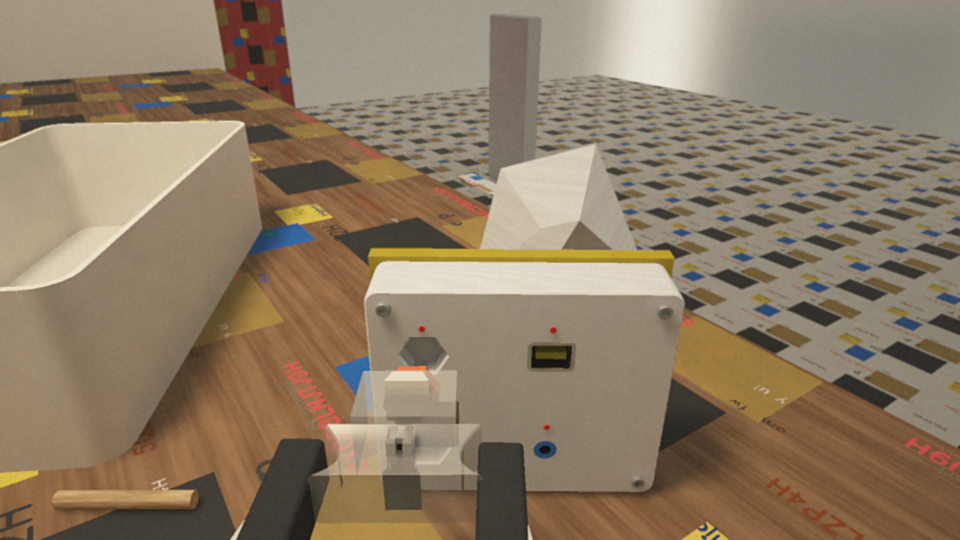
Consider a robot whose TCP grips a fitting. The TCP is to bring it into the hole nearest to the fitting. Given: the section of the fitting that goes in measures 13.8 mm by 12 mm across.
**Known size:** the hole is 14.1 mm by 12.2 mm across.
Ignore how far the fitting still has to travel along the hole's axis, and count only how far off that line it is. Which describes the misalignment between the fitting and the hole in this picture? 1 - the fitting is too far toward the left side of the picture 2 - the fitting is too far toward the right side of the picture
1
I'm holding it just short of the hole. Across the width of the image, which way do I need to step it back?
To the right.
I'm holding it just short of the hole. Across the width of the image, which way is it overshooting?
To the left.
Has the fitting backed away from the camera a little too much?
No
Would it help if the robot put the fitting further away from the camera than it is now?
Yes
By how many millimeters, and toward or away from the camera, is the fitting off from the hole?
5 mm toward the camera.
